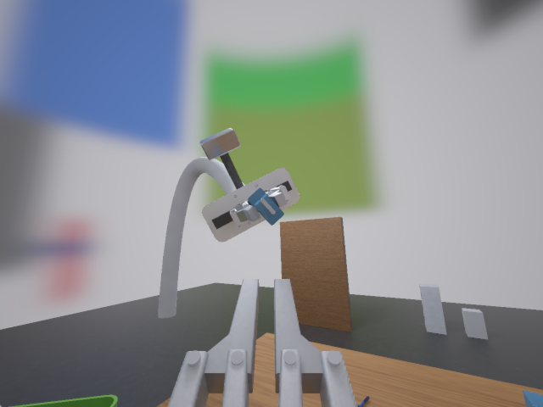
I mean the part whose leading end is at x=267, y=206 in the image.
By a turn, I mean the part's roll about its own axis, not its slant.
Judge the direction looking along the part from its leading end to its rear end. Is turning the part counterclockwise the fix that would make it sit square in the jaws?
no
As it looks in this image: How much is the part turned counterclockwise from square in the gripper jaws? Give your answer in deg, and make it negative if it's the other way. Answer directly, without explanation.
+15
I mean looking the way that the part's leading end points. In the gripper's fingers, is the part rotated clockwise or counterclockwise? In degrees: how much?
clockwise, 15°
